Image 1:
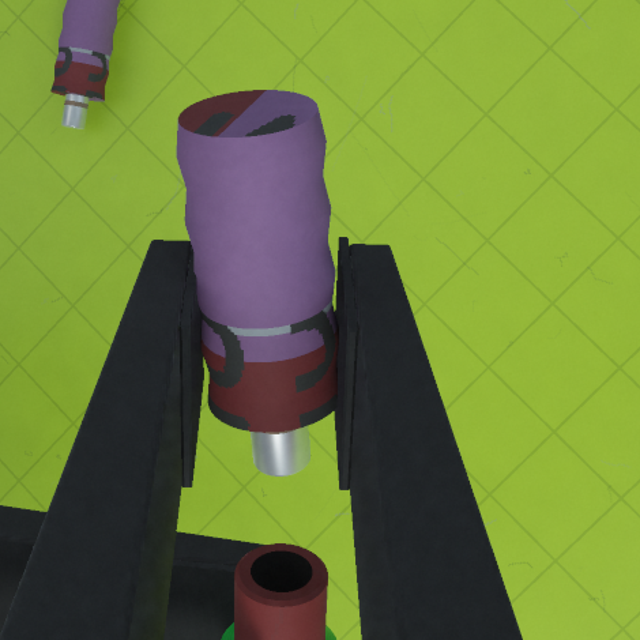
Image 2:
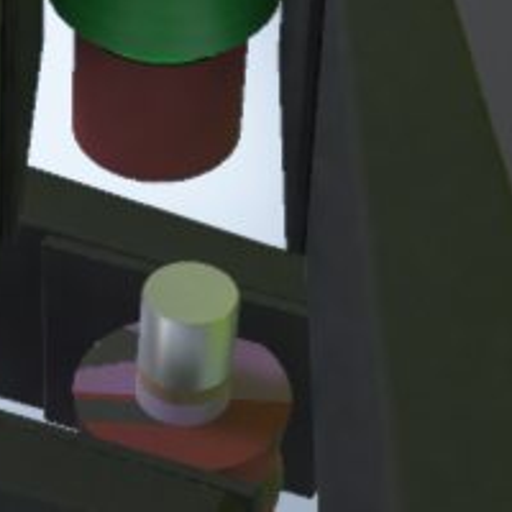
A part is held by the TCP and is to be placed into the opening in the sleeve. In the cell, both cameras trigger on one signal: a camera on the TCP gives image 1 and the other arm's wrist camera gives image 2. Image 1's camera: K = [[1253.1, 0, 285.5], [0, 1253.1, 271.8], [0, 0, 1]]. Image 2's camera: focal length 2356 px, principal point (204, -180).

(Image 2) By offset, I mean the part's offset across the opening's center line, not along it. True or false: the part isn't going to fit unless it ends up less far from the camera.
False
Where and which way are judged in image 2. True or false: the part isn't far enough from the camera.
True
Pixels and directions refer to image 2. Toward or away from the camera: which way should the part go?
Away from the camera
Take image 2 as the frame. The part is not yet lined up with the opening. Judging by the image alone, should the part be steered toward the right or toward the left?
Toward the left
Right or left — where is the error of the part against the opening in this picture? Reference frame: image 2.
Right
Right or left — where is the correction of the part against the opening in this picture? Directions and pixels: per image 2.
Left
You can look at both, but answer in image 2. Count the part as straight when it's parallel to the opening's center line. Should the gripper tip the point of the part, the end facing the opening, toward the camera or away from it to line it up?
Toward the camera
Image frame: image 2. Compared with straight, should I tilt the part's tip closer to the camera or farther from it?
Closer to the camera.
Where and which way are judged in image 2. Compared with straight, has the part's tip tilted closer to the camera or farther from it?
Farther from the camera.
